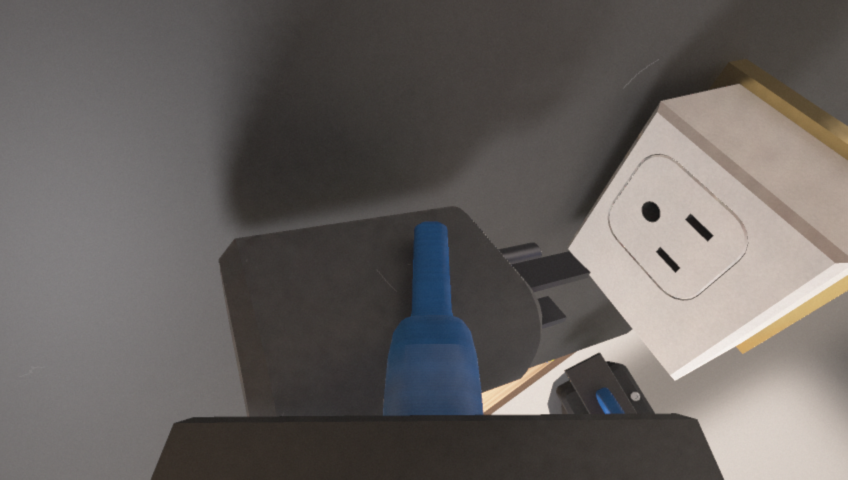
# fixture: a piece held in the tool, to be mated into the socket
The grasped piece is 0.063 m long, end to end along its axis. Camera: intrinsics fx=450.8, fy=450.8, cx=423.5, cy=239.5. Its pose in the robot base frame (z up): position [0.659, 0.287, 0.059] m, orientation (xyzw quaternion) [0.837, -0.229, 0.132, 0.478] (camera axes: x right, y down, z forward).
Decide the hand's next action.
Swing the piece's tail end 5 degrees toward the bottom of the picture and 4 degrees away from the viewer, pivoting on its tip. Roll it 11 degrees clockwise, as seen from its tail end. Move the piece 2 mm away from the viewer. Then guide it straight in.
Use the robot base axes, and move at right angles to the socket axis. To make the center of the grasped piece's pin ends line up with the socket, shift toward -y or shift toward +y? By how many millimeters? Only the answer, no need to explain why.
2 mm -y
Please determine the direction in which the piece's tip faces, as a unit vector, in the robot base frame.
[0.85, -0.53, 0.06]
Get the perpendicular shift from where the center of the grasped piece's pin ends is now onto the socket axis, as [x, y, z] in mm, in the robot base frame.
[-0.9, -1.8, -0.4]
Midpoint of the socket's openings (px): (667, 228)
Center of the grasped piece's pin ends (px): (552, 270)
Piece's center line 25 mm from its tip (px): (449, 295)
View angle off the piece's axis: 50 degrees
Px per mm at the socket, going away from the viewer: 3.5
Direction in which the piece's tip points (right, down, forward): [0.89, -0.16, 0.43]
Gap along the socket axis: 38 mm
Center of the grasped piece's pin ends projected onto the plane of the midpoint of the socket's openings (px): (673, 224)
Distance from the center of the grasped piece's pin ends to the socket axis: 2 mm
